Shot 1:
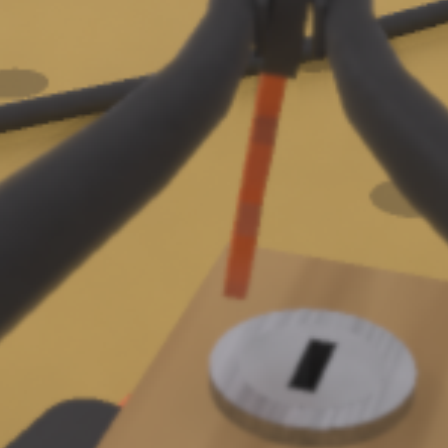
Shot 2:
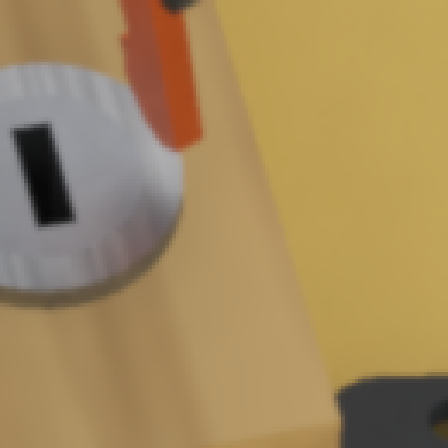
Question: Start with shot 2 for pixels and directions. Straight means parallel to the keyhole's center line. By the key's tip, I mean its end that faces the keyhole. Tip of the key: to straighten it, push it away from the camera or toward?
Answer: Toward
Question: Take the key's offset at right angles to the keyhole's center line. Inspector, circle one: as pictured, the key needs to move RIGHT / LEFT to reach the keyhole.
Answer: Left
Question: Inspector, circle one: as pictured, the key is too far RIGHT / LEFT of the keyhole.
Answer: Right
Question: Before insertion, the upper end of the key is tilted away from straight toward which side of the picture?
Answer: Left
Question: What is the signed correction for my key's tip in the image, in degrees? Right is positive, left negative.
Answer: -5.8°
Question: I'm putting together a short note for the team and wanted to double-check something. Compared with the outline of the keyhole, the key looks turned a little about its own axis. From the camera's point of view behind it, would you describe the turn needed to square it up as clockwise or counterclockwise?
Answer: Clockwise
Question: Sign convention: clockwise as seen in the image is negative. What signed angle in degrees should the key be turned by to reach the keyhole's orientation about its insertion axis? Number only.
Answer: -15.0
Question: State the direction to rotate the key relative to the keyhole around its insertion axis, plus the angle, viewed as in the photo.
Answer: clockwise, 15.0°
